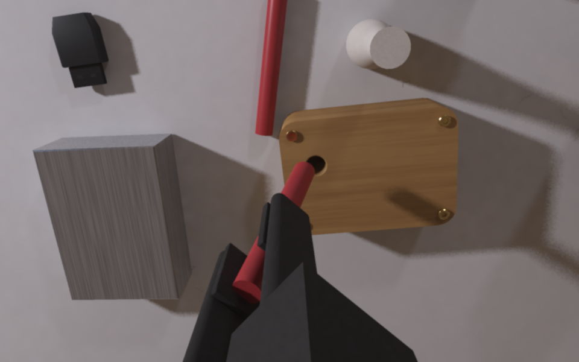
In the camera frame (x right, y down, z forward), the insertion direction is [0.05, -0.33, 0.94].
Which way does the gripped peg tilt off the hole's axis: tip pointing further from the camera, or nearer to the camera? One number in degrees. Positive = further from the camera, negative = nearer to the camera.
-12

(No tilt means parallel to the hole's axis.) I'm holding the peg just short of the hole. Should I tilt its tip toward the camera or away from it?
Away from the camera.

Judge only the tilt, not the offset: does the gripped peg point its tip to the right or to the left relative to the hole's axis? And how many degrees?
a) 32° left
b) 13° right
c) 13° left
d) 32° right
b

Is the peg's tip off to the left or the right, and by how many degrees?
The right, 13°

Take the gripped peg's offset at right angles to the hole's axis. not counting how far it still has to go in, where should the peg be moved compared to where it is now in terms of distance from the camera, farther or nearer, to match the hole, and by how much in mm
farther, 3.7 mm

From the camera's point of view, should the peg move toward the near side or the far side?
Toward the far side.
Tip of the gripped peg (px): (304, 171)
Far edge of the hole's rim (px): (316, 175)
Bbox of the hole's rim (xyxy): [306, 156, 326, 175]
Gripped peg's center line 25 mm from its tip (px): (285, 209)
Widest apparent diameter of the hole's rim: 20 px
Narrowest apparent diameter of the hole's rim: 19 px
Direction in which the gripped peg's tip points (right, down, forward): [0.26, -0.51, 0.82]
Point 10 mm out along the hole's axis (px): (316, 173)
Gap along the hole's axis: 18.3 mm
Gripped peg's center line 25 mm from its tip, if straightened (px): (303, 196)
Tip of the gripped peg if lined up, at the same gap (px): (316, 180)
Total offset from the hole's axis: 5.9 mm
